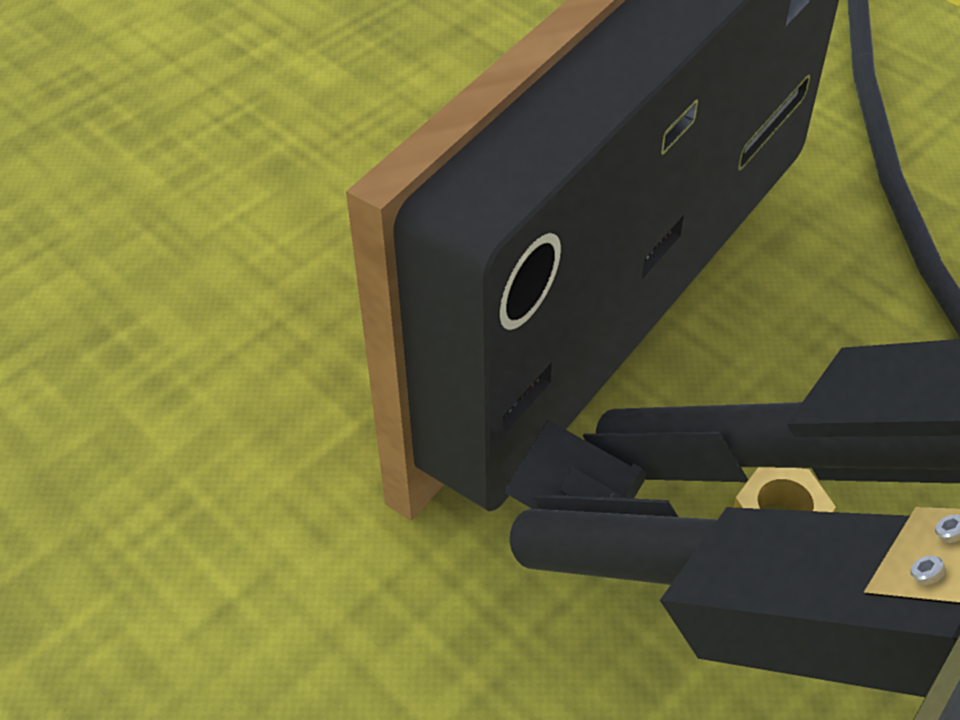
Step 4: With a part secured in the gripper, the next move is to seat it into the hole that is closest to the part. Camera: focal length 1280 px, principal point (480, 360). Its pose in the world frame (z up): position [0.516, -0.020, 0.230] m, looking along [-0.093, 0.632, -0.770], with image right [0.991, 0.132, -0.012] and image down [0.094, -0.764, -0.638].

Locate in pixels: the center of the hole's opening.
(527, 398)

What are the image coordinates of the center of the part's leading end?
(529, 458)

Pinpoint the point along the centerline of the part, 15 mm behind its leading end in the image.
(591, 494)

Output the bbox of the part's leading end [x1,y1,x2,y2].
[503, 418, 554, 497]

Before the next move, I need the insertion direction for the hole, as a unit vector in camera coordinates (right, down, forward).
[-0.81, -0.45, 0.38]

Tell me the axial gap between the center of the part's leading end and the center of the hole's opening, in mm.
7.2 mm

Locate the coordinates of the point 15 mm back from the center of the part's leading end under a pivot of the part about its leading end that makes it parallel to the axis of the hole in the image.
(591, 494)

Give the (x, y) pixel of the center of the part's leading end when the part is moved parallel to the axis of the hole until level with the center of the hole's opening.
(500, 441)

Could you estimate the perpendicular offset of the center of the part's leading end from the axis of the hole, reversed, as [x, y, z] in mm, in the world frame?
[4.6, 8.4, 4.3]

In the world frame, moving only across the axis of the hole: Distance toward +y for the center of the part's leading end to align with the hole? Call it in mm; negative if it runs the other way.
8.4

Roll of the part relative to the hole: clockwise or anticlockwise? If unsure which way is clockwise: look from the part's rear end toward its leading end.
anticlockwise

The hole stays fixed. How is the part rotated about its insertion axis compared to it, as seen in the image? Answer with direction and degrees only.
counterclockwise 27 degrees

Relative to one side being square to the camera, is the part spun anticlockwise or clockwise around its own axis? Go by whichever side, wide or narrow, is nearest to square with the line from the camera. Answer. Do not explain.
clockwise

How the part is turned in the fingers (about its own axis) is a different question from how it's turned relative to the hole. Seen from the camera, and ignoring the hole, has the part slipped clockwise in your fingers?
No

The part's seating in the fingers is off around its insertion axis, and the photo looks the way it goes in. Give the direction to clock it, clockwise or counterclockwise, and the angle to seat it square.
clockwise, 27°

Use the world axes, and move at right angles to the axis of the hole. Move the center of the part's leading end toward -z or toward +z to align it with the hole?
+z

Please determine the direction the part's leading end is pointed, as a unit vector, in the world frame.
[-0.88, 0.48, 0.00]

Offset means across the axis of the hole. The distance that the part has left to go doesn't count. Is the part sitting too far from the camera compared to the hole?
No
